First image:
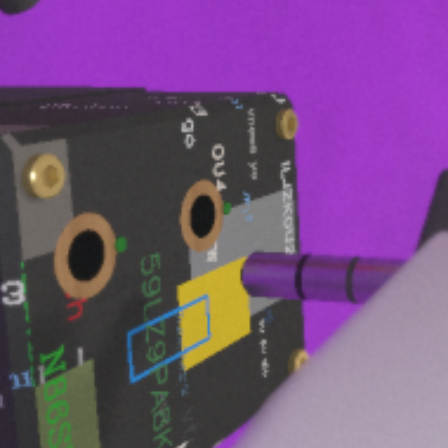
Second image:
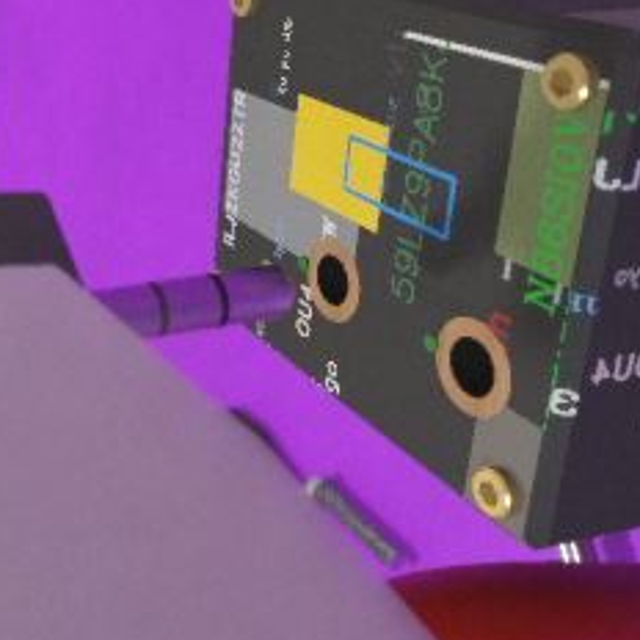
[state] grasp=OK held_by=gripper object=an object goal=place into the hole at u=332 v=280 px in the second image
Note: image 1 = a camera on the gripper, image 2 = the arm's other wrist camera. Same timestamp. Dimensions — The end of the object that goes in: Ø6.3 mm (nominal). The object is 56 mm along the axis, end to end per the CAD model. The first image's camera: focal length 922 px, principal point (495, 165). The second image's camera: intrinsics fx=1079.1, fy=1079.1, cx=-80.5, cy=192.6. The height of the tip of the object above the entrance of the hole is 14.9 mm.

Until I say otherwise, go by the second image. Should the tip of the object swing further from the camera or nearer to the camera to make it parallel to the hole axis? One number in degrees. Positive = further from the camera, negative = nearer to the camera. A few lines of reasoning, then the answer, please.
Tip at (284, 289)
20 mm back along its center line: (128, 313)
If it were straight, that would be at (128, 310)
The difference has a component of 0.5 px further from the camera
At about 3.61 px/mm, that's 0.5 / 3.61 = 0.1 mm
Its rear end leans asin(0.1 / 20) = 0° that way
So: 0

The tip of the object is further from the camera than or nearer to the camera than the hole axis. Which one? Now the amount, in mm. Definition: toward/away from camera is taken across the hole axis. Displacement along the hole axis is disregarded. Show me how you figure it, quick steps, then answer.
The second image: tip at (284, 289), hole at (332, 280)
The first image: tip at (249, 273), hole at (202, 216)
Let g be the gap along the axis, d the offset away from the second image's camera, and s the offset downward in the second image
s ≈ 0.4 mm
In the second image it looks 5.5 mm out along the axis: 0.83 g + 0.56 d = 5.5
In the first image it looks 7.7 mm across the axis (down is positive): -0.65 d - 0.76 s = 7.7
Solving: g = 14.9 mm, d = -12.3 mm
So: Nearer, 12.3 mm

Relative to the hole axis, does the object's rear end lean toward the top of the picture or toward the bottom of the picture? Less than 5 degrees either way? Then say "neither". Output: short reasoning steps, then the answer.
Tip at (284, 289)
20 mm back along its center line: (128, 313)
If it were straight, that would be at (128, 310)
The difference has a component of 2.5 px toward the bottom of the picture
At about 8.89 px/mm, that's 2.5 / 8.89 = 0.3 mm
Its rear end leans asin(0.3 / 20) = 1° that way, so its tip points toward the top of the picture
So: neither
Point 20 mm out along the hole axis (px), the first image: (317, 222)
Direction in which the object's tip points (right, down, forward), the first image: [-0.95, -0.02, 0.30]
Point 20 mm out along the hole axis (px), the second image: (195, 298)
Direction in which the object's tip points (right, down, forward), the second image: [0.97, -0.11, 0.23]
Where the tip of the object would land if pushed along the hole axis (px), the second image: (392, 275)
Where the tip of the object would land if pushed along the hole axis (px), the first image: (159, 266)

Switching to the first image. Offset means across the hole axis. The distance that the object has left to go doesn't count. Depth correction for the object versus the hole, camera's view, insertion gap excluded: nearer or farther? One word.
farther

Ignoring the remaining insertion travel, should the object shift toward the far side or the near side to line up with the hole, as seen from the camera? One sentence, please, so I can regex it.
It should shift toward the far side.
